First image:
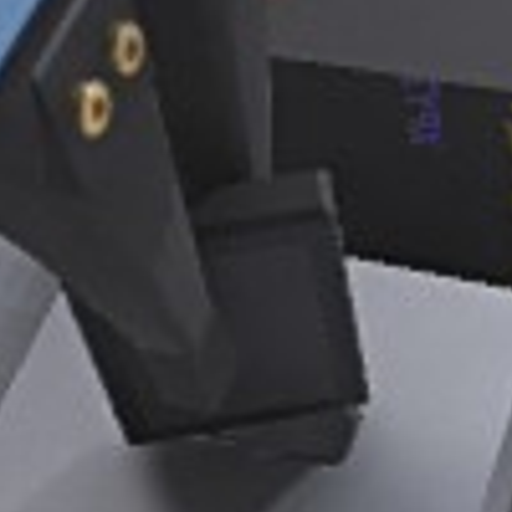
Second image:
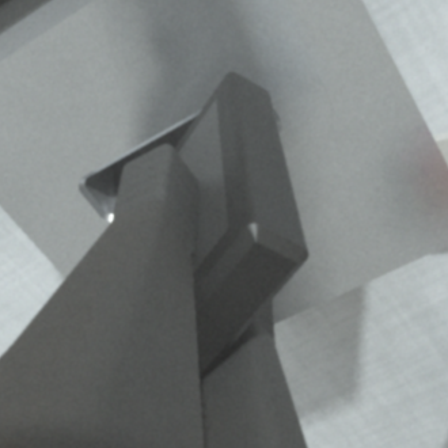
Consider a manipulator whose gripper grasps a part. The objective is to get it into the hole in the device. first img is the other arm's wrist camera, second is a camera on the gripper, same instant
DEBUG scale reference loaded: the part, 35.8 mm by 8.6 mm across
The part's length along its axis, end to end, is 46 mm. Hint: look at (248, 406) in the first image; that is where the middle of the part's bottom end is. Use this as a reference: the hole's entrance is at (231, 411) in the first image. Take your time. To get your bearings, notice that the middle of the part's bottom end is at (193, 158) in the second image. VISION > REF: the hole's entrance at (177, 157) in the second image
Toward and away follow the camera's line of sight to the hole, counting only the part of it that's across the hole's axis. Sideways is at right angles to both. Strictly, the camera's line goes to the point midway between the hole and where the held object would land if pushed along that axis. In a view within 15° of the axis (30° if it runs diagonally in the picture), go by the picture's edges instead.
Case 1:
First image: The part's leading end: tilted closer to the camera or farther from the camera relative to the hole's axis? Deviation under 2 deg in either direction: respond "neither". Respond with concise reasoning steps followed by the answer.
If it were straight, the part would be seen about 34° from end-on
It's seen about 34° from end-on
Its rear end leans 34 - 34 = 0°
Final answer: neither
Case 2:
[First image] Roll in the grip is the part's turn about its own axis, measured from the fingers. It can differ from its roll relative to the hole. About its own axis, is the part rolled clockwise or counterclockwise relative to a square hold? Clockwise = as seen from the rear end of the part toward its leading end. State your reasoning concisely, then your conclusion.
Across its leading end, its midline runs from (135, 426) to (359, 386)
Square in the fingers, that would run from (143, 383) to (355, 429)
So it's rolled about 26° counterclockwise
Final answer: Counterclockwise
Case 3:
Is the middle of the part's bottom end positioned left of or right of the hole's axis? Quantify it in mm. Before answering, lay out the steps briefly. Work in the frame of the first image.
Leading end at (248, 406), hole at (231, 411)
Gap along the axis ≈ 3.1 mm
Pushed straight in, it lands at (251, 417)
Its miss has a component of 17.2 px right
Scale that way ≈ 6.82 px/mm
Offset = 17.2 / 6.82 = 2.5 mm
Final answer: Right, 2.5 mm
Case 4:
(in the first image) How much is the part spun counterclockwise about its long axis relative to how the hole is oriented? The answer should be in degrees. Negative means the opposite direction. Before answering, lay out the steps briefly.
Across its leading end, its midline runs from (135, 426) to (359, 386)
Matched to the hole, that would run from (143, 383) to (355, 429)
So it's rolled about 26° counterclockwise
Final answer: 26
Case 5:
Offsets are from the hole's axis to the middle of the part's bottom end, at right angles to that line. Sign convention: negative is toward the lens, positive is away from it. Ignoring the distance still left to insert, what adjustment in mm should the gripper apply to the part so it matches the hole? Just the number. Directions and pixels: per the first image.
2.1
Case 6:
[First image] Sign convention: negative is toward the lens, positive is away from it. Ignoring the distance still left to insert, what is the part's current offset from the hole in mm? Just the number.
-2.1
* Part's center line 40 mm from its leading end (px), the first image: (198, 241)
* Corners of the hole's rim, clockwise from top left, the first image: (129, 360), (358, 410), (338, 464), (104, 412)
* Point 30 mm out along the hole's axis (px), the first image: (194, 293)
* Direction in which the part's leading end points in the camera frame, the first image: [0.01, 0.58, 0.81]
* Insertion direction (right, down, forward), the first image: [0.01, 0.58, 0.81]
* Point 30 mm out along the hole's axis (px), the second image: (175, 257)
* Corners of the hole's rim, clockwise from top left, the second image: (79, 184), (252, 86), (279, 128), (109, 220)
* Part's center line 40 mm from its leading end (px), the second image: (197, 309)
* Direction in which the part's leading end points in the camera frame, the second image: [0.02, -0.51, 0.86]
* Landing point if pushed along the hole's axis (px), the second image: (193, 149)
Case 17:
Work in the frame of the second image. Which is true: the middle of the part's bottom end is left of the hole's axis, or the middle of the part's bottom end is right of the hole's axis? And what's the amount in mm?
Right, 3.0 mm
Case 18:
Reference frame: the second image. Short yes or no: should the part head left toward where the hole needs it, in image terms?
Yes
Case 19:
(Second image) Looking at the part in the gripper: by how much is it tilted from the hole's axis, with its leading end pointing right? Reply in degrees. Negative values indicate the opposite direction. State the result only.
0
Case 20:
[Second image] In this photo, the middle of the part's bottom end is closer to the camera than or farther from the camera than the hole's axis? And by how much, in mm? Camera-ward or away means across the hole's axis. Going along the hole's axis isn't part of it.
Closer, 1.5 mm
